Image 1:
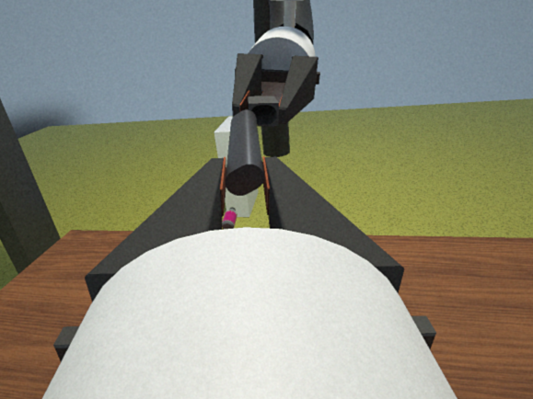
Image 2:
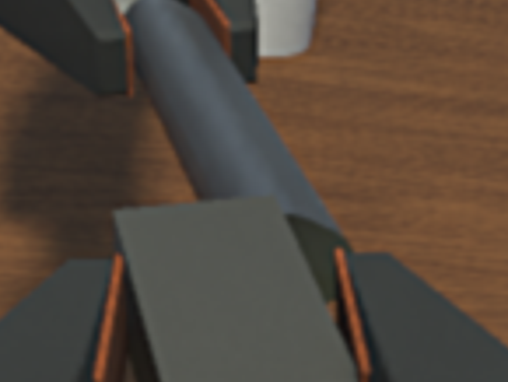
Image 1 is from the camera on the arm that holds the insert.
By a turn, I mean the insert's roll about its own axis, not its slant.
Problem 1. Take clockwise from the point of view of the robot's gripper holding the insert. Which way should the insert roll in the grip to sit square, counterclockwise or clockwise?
Clockwise
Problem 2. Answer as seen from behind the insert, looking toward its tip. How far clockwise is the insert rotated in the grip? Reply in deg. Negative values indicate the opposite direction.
-31
